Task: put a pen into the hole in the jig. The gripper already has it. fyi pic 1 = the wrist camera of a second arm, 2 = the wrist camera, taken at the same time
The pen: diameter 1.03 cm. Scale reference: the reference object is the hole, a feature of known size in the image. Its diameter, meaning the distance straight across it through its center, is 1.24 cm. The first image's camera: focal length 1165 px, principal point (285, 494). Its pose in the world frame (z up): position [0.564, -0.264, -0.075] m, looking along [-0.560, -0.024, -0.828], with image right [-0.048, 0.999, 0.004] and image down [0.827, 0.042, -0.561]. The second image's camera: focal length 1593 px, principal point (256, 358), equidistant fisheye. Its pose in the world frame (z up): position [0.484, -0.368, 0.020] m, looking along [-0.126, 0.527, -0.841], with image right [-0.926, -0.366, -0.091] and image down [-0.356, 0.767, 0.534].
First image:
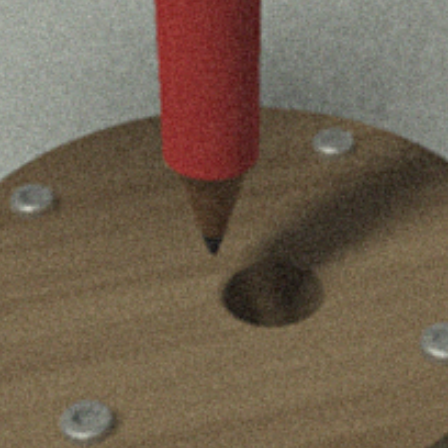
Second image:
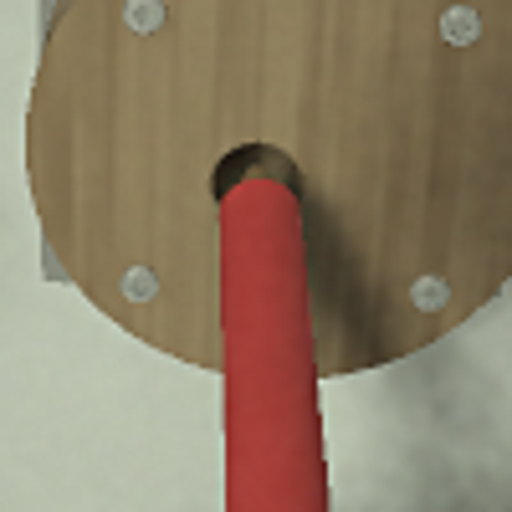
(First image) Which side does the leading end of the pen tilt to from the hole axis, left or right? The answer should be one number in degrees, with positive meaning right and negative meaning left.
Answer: -3
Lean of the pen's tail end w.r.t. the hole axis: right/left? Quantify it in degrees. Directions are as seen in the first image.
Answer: Right, 3°
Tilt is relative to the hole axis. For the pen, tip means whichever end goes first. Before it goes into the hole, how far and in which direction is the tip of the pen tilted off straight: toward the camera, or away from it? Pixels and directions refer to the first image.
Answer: 2° toward the camera
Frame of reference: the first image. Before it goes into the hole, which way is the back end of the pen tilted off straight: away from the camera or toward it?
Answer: The back end is tilted 2° away from the camera.
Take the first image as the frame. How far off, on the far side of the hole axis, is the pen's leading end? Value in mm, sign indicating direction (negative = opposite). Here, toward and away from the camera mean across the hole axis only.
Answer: -2.0
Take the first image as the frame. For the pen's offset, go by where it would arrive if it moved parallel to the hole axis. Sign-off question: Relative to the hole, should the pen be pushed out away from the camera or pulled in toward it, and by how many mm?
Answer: Out away from the camera, 2.0 mm
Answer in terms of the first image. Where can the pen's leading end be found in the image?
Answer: (213, 252)
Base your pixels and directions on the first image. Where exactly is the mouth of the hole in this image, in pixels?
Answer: (273, 289)
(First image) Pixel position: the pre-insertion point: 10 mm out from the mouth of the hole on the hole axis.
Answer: (270, 221)
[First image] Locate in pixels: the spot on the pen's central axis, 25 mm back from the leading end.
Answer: (208, 43)
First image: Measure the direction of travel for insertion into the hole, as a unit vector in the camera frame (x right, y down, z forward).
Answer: [0.03, 0.65, 0.76]
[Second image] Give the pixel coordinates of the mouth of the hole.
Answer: (256, 185)
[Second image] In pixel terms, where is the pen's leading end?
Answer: (256, 164)
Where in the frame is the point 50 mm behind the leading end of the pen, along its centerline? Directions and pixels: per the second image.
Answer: (271, 393)
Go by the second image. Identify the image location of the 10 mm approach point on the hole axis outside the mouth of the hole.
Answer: (257, 219)
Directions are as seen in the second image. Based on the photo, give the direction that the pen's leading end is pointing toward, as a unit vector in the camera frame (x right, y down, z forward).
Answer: [-0.03, -0.59, 0.81]
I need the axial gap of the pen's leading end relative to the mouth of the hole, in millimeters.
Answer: 7.7 mm
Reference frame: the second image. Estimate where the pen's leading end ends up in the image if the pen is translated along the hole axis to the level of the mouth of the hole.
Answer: (255, 140)
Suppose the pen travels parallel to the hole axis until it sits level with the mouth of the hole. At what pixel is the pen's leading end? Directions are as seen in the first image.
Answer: (218, 304)
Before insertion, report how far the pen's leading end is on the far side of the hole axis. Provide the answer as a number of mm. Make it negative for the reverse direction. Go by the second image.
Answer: -7.0
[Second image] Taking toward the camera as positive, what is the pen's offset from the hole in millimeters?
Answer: 7.0 mm
